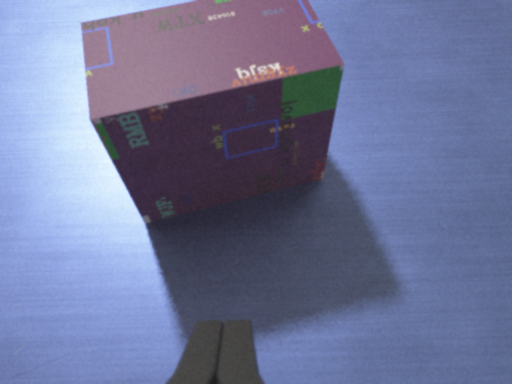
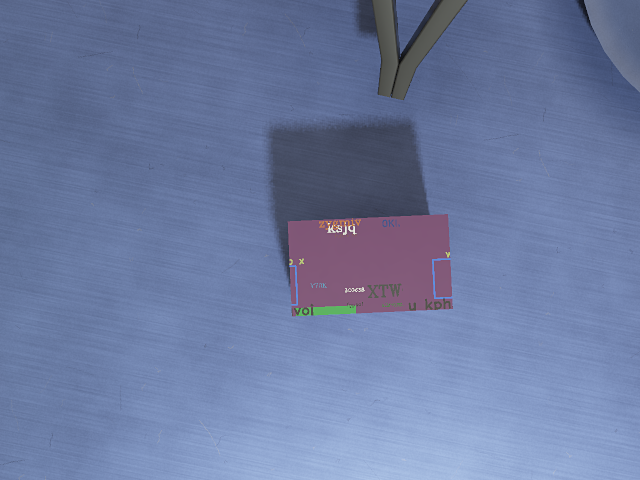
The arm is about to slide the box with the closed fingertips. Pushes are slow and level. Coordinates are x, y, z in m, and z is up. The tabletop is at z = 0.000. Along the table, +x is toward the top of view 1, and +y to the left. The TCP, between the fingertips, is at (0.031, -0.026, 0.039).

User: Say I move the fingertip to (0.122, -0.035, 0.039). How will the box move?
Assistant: It slides, and turns counterclockwise by about 35° (seen from above).

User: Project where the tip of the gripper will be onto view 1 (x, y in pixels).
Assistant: (260, 69)

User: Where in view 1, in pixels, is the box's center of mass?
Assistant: (216, 109)

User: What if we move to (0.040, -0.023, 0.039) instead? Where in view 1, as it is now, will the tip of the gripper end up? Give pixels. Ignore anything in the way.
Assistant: (213, 302)

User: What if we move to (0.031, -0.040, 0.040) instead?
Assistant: (284, 339)

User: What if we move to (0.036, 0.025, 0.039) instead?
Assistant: (16, 319)

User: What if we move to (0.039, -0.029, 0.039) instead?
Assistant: (237, 304)
